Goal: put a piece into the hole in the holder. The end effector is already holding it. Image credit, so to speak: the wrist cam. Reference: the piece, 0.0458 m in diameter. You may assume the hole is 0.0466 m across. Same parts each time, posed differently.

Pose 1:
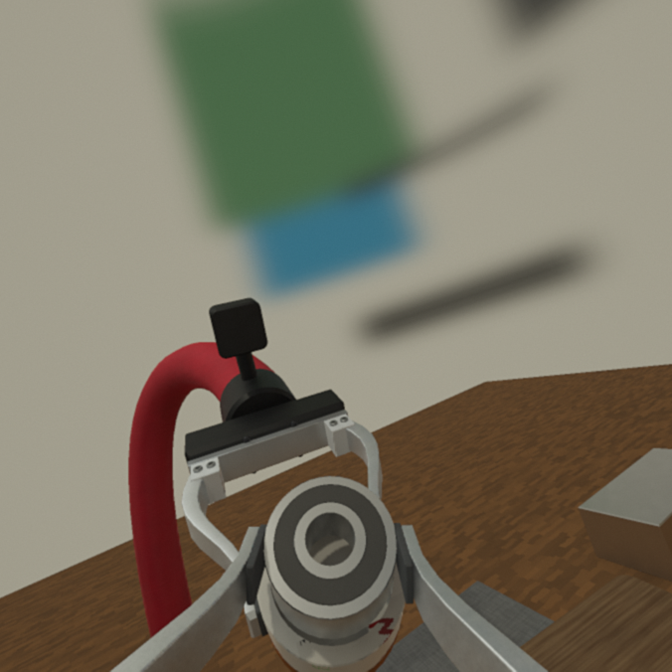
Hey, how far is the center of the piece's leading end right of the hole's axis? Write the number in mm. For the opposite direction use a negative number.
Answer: 0

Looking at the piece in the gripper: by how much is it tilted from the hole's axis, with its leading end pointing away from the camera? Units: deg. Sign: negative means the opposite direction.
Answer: 0
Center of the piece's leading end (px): [331, 560]
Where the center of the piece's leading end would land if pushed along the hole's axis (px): [331, 566]
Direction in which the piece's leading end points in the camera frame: [0.03, 0.82, 0.57]

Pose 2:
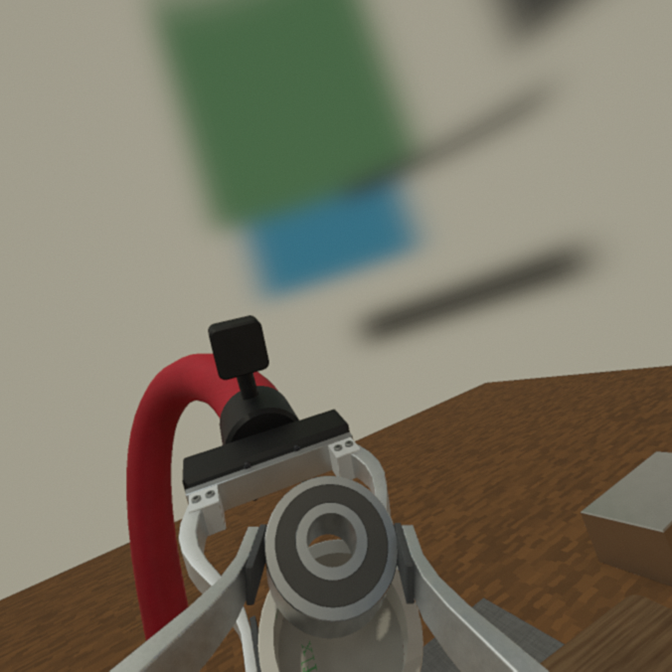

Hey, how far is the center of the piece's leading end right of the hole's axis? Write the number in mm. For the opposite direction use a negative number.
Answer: -3

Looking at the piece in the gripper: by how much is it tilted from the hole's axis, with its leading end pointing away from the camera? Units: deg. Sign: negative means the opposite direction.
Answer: +2
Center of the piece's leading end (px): [328, 559]
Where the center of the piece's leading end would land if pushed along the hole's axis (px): [329, 570]
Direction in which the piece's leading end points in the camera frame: [-0.07, 0.80, 0.60]

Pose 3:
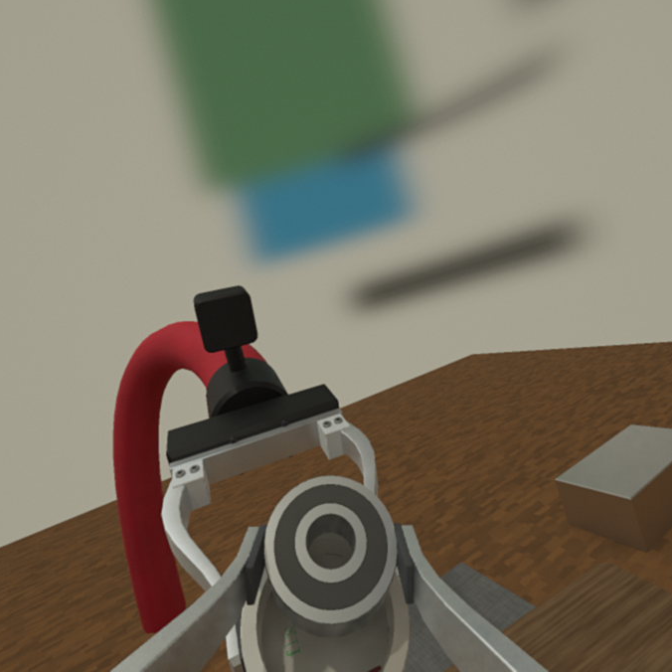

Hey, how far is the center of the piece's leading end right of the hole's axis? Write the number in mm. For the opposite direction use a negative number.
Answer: +2

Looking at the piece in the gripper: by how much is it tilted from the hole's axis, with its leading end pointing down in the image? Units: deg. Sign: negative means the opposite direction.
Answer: 0
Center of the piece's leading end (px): [330, 558]
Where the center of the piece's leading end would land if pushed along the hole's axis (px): [330, 558]
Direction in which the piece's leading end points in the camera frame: [-0.01, 0.77, 0.64]
